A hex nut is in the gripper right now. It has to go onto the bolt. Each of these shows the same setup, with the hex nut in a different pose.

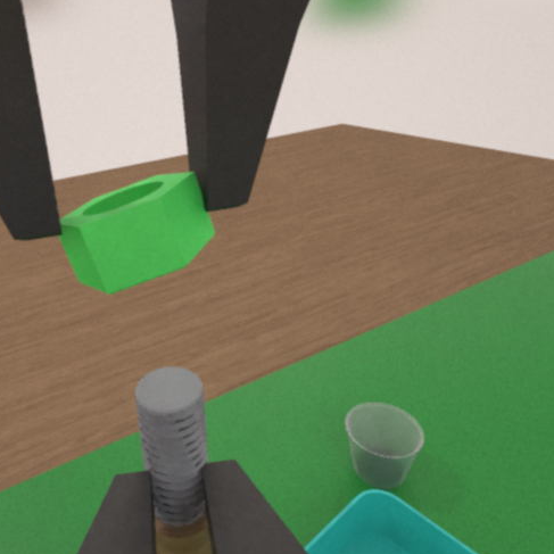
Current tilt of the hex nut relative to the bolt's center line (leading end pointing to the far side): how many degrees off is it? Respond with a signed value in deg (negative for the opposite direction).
-8

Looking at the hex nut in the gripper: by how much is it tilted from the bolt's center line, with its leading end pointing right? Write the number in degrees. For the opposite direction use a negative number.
15

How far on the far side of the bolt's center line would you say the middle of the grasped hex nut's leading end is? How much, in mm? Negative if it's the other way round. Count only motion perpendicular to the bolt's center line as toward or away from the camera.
1.3
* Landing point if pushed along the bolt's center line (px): (160, 383)
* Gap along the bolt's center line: 23.8 mm

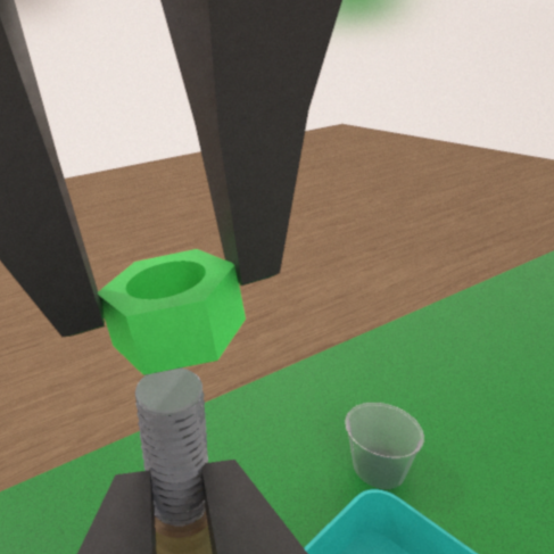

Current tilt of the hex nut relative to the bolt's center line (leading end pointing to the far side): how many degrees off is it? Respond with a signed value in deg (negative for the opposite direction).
-3

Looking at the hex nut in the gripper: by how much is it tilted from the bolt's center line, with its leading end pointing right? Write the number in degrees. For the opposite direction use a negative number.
8

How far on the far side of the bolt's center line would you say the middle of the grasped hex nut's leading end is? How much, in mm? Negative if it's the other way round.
0.6
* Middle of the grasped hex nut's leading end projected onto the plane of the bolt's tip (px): (183, 383)
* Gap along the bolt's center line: 10.1 mm

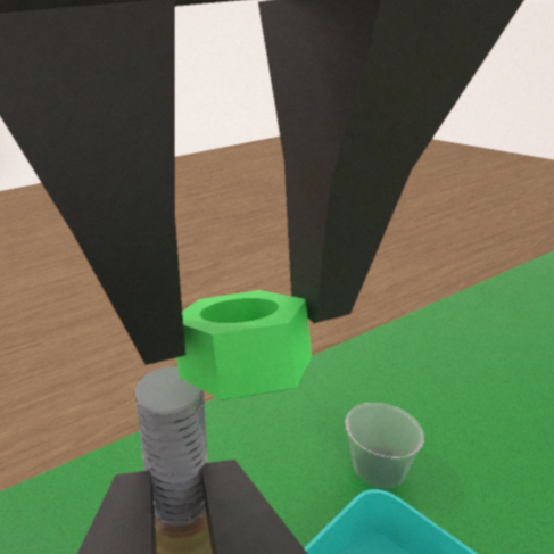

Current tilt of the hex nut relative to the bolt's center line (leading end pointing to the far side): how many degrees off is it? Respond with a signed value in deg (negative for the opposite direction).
-15

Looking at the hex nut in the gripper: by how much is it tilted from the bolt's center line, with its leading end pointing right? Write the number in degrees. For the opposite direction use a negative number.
4

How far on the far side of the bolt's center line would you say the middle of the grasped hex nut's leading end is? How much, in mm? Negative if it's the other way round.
-0.8
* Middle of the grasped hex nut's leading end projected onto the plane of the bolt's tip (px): (246, 386)
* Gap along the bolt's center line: 3.7 mm

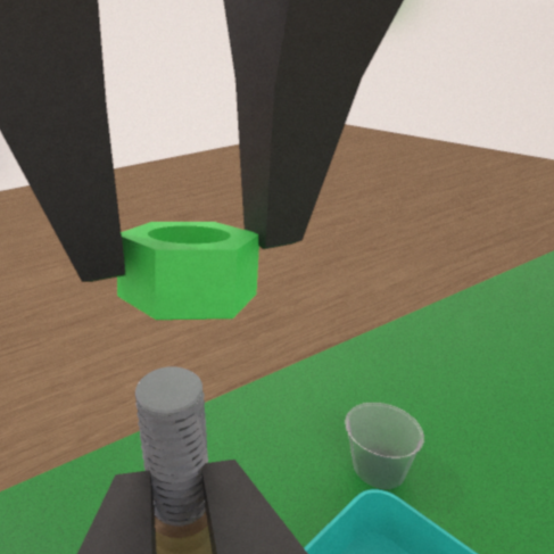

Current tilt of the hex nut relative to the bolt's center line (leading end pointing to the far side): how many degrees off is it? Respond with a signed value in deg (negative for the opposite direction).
-10

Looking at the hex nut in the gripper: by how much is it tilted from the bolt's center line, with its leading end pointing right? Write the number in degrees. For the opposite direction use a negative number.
-6

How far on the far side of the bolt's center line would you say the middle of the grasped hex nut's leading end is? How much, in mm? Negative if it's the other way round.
1.0
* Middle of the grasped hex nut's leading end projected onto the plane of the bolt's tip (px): (193, 381)
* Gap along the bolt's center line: 16.8 mm

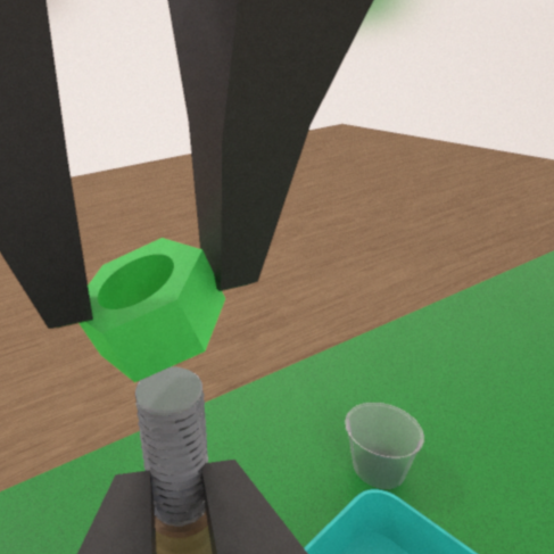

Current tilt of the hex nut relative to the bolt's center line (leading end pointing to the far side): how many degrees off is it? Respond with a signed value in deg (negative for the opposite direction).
4

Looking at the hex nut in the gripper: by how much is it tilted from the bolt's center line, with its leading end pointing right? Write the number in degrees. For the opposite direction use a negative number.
20

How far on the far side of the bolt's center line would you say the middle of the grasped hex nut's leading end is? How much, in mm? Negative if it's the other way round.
0.0
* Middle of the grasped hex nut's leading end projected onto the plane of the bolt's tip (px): (169, 387)
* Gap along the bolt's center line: 11.9 mm

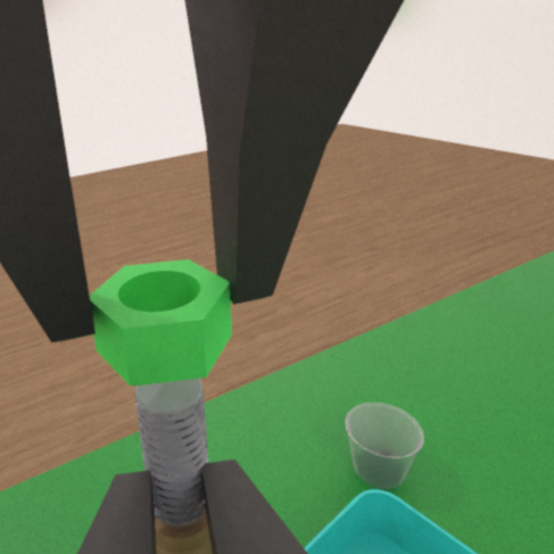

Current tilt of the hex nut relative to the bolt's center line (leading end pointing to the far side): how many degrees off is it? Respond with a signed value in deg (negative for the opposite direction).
0

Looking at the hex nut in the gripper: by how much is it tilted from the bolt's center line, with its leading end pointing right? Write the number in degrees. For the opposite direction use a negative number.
0

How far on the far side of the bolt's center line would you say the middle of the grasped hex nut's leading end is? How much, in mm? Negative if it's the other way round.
0.0
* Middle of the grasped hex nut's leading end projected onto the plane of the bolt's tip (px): (168, 387)
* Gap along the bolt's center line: 8.8 mm

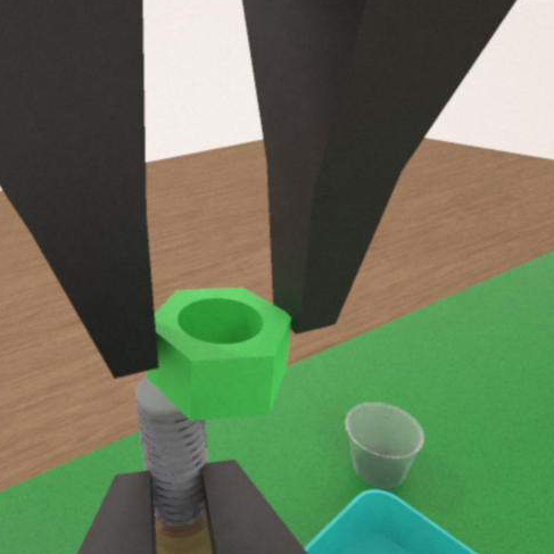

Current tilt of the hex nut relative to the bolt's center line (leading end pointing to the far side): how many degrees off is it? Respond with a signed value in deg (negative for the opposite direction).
-1

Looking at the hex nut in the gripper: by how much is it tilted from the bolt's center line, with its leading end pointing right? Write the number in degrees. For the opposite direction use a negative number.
-4

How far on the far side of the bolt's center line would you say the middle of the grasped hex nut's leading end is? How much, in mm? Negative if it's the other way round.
-4.5
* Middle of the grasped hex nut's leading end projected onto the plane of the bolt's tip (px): (218, 402)
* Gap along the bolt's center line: 5.6 mm

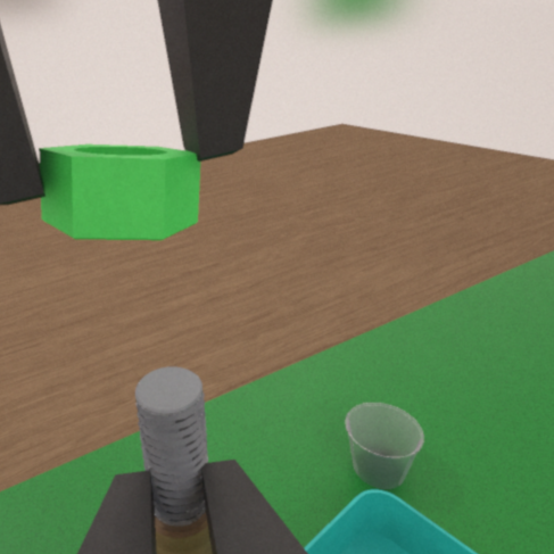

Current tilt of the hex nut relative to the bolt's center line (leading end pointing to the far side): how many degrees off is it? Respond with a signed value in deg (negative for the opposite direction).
-8

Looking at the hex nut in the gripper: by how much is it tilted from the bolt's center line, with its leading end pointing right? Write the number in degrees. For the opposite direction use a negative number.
-7

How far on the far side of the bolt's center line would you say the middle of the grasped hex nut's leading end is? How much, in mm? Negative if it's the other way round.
-0.3
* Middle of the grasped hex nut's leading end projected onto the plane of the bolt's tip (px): (142, 392)
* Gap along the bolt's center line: 30.9 mm
